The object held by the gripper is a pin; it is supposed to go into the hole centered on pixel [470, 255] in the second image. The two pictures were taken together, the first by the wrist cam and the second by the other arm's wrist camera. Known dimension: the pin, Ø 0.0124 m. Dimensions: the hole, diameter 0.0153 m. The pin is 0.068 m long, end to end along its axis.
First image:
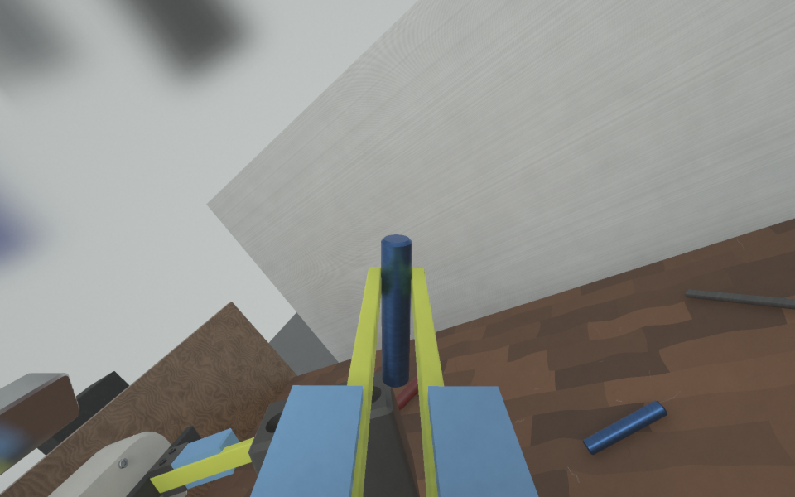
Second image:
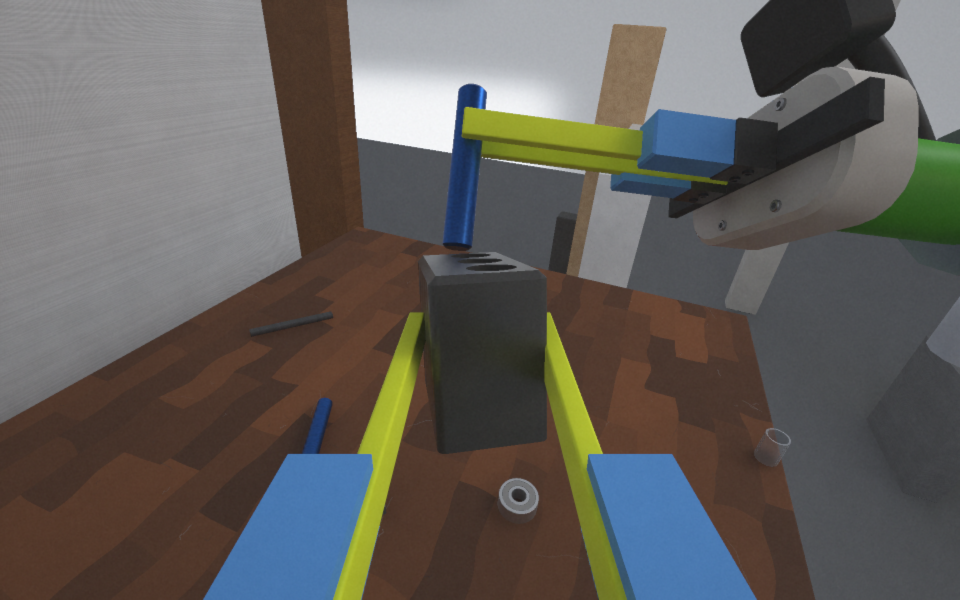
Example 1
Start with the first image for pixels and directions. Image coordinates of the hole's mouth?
(365,396)
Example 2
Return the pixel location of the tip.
(395,380)
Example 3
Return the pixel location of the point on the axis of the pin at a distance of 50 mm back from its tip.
(396,280)
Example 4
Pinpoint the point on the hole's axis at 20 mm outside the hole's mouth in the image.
(352,356)
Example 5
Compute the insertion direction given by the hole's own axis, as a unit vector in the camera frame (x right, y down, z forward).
[0.25, 0.95, 0.19]
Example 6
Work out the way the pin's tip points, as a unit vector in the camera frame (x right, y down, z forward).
[-0.01, 0.94, 0.35]
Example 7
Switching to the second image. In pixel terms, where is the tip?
(456,248)
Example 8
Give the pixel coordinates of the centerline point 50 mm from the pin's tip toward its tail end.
(468,131)
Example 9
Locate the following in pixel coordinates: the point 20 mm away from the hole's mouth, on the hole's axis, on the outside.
(468,202)
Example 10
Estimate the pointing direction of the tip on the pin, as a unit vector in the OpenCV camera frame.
[-0.10, 0.99, -0.07]
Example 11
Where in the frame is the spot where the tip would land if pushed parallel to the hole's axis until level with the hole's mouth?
(457,252)
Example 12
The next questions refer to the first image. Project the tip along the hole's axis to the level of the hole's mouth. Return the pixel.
(396,383)
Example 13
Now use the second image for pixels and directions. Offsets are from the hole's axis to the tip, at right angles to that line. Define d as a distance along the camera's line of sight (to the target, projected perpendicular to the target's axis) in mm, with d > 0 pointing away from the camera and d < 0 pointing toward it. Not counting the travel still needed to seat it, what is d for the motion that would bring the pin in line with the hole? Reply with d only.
-14.3
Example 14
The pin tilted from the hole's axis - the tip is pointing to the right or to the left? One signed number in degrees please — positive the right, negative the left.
-8
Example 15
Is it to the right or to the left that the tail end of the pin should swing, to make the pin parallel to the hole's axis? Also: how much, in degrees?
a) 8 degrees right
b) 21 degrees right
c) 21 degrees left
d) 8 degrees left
d
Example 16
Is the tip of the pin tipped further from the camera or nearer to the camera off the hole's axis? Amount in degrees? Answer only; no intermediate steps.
Nearer, 16 degrees
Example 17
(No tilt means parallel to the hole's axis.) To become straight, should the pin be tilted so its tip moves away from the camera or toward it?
It should be tilted so its tip moves away from the camera.
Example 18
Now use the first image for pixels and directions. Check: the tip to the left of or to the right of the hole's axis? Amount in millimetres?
Right, 15.2 mm
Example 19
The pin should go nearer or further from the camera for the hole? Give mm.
Nearer, 1.5 mm.
